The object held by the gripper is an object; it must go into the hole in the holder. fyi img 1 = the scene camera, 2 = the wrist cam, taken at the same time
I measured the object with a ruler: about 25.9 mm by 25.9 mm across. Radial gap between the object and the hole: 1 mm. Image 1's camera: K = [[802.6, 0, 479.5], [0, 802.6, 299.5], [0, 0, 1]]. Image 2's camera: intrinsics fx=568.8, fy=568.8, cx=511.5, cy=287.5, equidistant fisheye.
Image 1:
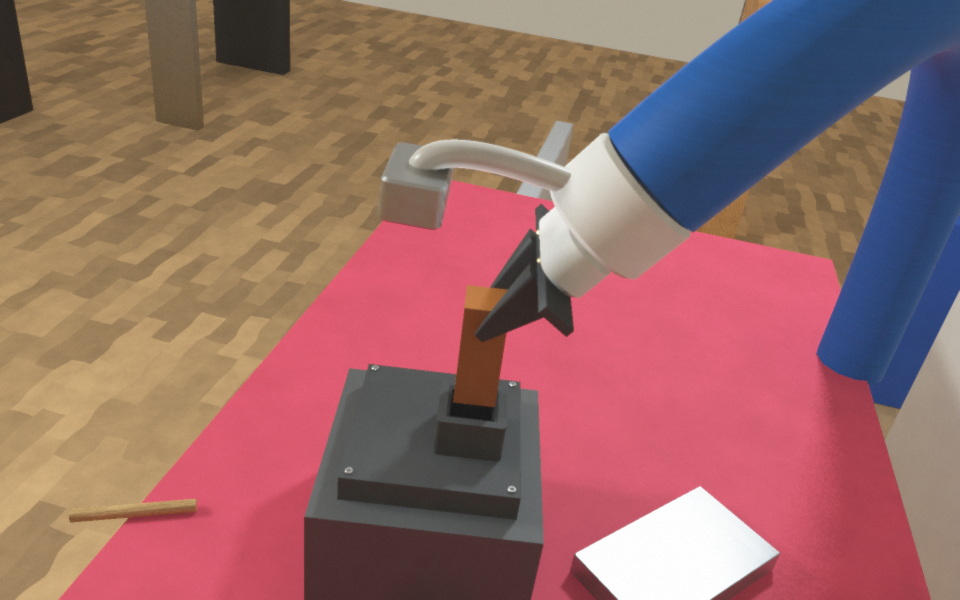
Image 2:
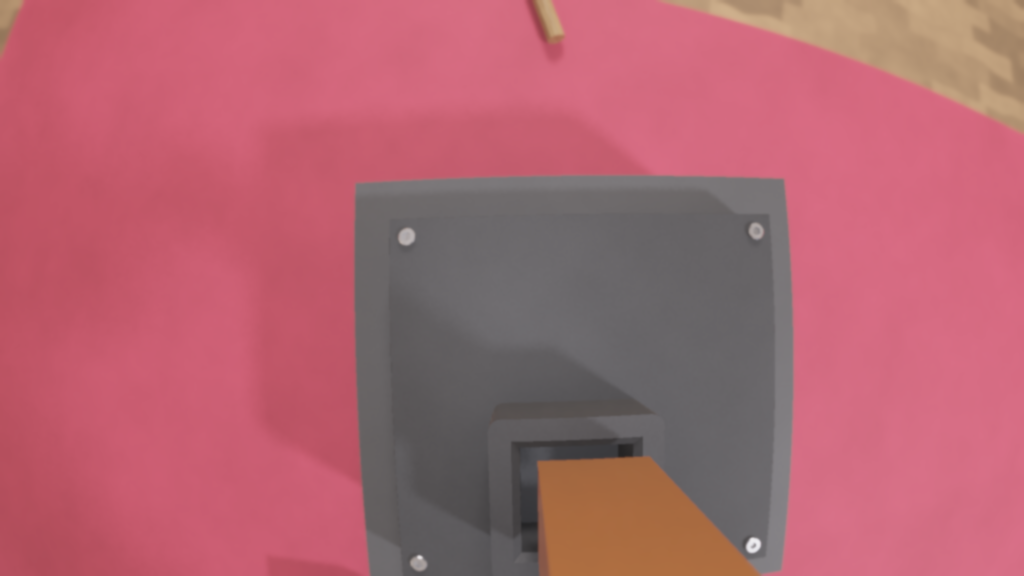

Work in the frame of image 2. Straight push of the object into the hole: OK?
Not yet. Move the object 3 mm left and 1 mm closer to the camera. Then push it straight in.
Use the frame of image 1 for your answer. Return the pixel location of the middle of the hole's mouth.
(473,403)
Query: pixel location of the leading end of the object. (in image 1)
(475,391)
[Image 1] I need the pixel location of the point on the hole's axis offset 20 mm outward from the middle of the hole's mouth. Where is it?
(476,377)
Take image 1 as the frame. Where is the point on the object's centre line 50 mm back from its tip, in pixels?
(484,325)
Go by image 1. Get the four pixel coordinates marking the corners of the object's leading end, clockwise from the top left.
(455,376), (496,381), (495,407), (453,402)
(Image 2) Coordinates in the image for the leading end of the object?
(593,511)
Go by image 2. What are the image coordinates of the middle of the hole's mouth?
(577,502)
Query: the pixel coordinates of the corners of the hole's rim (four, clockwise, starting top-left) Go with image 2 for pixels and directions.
(519,449), (634,445), (632,550), (521,555)
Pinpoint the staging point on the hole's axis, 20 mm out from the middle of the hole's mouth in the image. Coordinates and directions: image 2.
(587,532)
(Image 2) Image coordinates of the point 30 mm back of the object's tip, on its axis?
(613,563)
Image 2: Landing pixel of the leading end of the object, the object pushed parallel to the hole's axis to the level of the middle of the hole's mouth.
(590,502)
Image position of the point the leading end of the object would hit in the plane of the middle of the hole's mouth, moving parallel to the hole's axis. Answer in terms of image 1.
(473,399)
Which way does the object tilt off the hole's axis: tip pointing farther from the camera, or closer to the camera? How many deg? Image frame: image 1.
0°
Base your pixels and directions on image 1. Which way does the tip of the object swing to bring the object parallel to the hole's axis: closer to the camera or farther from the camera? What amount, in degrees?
0°
